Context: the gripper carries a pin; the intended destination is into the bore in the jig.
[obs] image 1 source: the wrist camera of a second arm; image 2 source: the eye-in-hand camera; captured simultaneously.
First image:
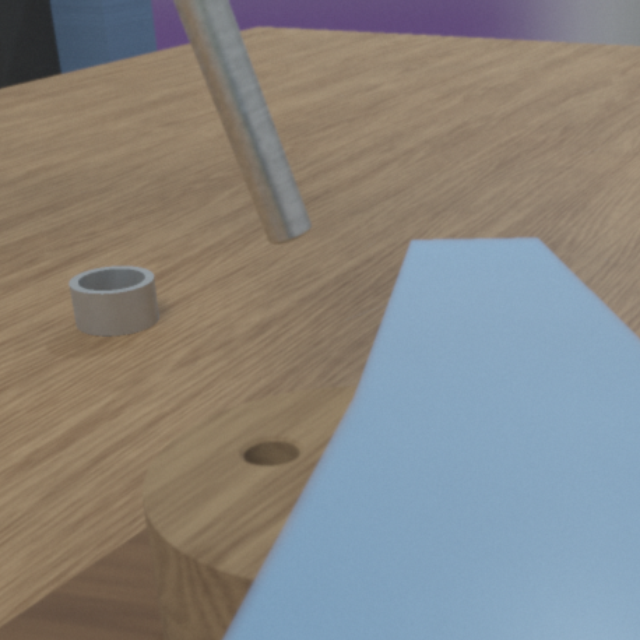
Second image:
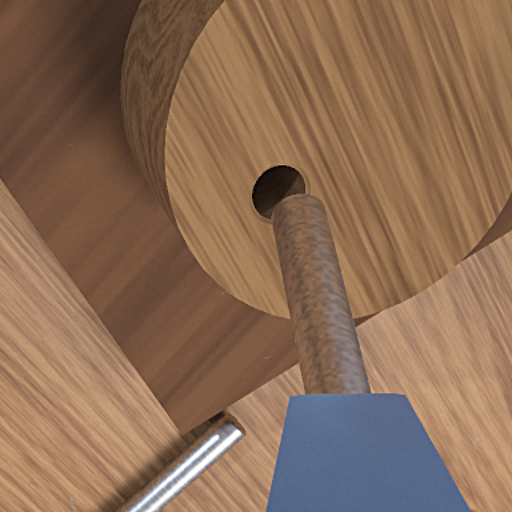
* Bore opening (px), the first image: x=271, y=450
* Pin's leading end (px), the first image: x=291, y=236
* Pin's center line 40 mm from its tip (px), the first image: x=207, y=17
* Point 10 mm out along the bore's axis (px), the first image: x=267, y=403
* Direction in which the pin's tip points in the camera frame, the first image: [0.32, 0.83, 0.45]
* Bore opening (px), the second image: x=280, y=194
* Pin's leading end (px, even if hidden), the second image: x=298, y=214
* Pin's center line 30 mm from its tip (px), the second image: x=327, y=346
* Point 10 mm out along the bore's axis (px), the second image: x=298, y=214
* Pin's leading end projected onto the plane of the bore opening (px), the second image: x=228, y=135
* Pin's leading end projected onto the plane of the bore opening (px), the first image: x=302, y=415
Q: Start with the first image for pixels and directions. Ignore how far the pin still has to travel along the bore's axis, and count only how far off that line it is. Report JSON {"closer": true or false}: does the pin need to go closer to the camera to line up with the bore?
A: {"closer": true}
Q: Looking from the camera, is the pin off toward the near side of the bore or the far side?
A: Far side
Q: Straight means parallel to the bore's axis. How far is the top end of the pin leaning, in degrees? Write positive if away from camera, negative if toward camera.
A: +4°
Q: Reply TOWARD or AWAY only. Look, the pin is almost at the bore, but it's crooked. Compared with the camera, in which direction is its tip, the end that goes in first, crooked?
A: TOWARD
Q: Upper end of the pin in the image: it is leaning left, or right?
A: left
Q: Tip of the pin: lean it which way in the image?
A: Left
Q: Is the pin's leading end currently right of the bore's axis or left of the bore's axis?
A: Right
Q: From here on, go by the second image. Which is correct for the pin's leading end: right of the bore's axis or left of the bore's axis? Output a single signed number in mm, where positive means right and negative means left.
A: -10
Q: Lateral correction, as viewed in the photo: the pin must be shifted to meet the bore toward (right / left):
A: Right
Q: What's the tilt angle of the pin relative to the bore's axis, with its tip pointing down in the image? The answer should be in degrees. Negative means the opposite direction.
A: -14
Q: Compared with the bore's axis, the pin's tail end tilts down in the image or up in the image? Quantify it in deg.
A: Down, 14°
